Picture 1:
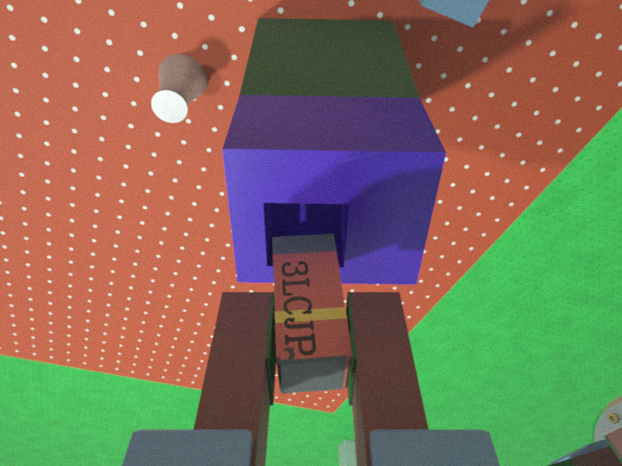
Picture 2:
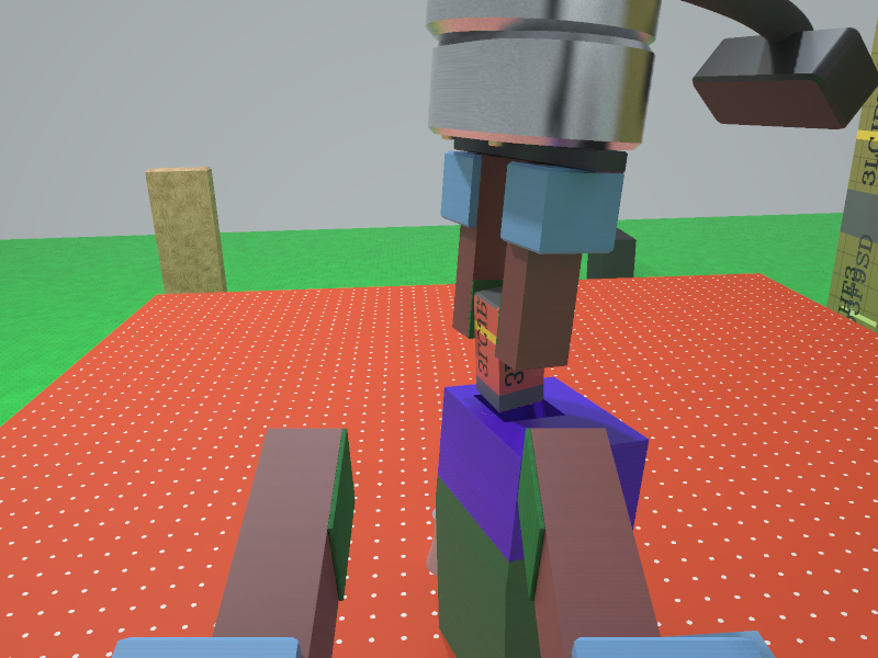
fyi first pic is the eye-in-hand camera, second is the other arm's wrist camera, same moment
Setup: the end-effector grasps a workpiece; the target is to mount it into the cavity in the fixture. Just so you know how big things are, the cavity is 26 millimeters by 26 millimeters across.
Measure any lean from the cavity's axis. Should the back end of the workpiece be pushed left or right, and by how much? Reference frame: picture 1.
Left, 5°
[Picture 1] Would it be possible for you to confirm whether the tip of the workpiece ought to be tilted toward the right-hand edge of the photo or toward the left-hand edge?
It ought to be tilted toward the right-hand edge.
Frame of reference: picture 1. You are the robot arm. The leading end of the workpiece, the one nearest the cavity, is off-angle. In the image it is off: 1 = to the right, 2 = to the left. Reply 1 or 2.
2
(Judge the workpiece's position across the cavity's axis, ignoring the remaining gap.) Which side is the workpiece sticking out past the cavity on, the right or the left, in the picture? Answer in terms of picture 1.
left
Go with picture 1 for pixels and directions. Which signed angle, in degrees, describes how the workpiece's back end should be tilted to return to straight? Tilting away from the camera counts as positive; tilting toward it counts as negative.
-9°
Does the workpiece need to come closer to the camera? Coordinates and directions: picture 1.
Yes.
